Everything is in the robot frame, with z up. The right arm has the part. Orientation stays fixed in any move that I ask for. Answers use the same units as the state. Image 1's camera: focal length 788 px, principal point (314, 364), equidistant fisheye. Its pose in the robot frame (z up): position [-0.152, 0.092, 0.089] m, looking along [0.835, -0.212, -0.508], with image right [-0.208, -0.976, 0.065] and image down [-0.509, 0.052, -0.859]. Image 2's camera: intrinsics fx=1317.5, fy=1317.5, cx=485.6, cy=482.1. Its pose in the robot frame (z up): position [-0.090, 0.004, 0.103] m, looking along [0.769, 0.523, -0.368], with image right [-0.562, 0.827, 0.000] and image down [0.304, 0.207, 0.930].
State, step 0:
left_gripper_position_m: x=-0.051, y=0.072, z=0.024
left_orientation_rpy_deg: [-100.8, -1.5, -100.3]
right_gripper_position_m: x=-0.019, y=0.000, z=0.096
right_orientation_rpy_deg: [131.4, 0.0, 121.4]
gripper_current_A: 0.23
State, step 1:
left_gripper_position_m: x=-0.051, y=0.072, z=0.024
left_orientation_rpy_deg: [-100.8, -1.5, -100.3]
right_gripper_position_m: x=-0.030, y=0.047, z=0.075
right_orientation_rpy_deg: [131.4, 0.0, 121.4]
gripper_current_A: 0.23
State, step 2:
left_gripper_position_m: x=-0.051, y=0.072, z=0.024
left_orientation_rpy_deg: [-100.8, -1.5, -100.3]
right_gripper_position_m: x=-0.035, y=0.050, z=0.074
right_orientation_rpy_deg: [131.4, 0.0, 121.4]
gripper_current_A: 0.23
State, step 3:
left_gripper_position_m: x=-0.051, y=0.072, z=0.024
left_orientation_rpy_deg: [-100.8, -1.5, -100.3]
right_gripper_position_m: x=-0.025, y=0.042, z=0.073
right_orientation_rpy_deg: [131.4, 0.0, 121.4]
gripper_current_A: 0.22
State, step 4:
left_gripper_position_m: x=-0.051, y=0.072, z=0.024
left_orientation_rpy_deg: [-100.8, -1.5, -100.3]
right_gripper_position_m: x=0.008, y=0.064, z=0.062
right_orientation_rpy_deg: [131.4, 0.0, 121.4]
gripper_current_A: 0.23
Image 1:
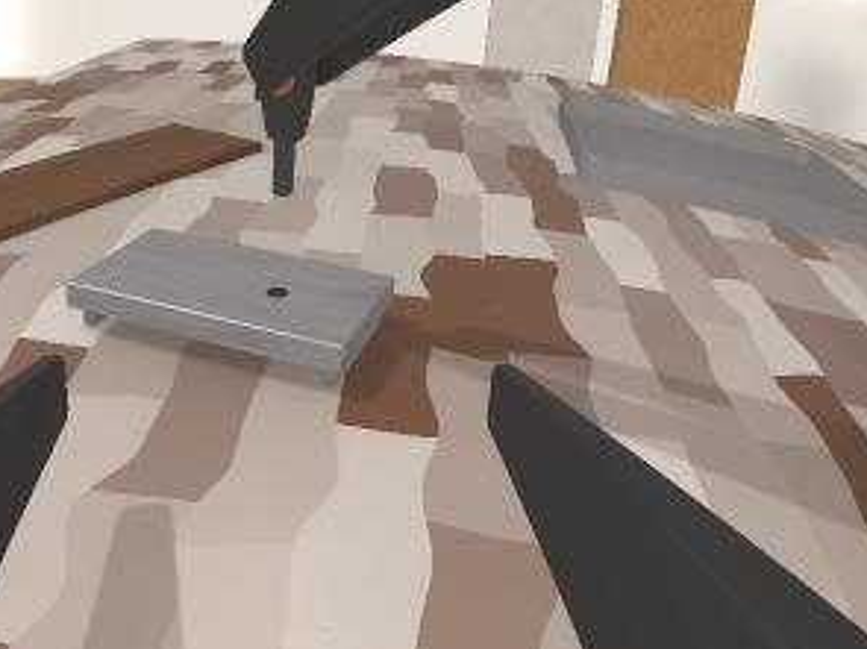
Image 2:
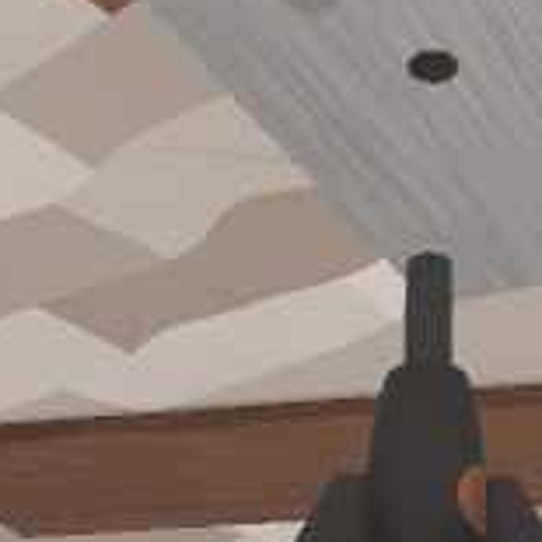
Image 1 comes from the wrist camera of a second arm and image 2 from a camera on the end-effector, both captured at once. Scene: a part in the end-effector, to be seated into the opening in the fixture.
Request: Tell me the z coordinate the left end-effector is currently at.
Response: 0.024
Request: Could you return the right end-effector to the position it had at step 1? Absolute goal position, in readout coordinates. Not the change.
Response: x=-0.030, y=0.047, z=0.075
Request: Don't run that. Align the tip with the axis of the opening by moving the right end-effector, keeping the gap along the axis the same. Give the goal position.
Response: x=0.008, y=0.064, z=0.062
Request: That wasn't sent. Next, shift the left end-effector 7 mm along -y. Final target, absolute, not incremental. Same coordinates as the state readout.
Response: x=-0.051, y=0.065, z=0.024
